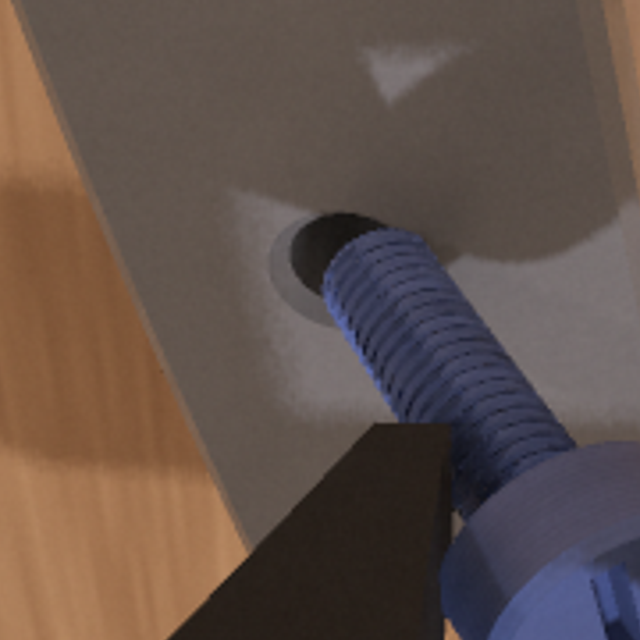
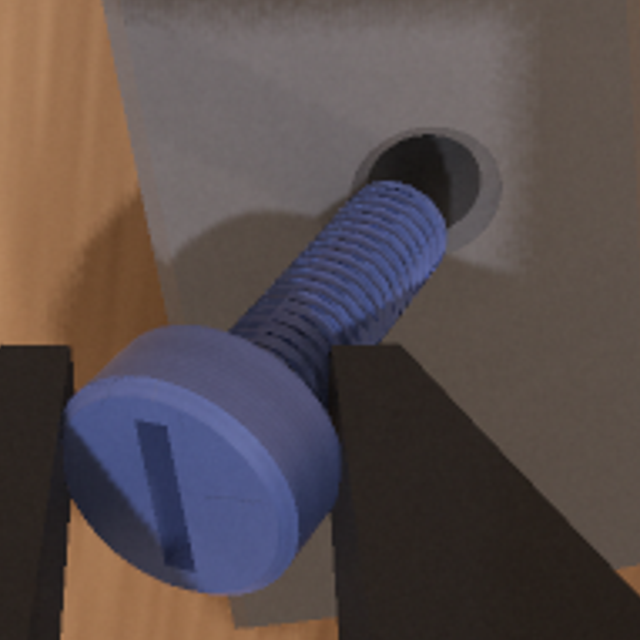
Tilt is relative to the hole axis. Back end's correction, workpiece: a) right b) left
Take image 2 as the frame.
a
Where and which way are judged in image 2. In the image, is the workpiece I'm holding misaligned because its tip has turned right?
Yes
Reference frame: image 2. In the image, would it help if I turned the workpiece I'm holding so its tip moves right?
No
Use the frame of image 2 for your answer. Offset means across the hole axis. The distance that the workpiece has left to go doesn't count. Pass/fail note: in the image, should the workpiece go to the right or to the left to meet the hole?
To the right
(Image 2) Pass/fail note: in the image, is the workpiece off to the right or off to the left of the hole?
Off to the left
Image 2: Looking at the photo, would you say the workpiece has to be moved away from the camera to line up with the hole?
No
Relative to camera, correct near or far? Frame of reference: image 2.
Near
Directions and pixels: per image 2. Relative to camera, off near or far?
Far
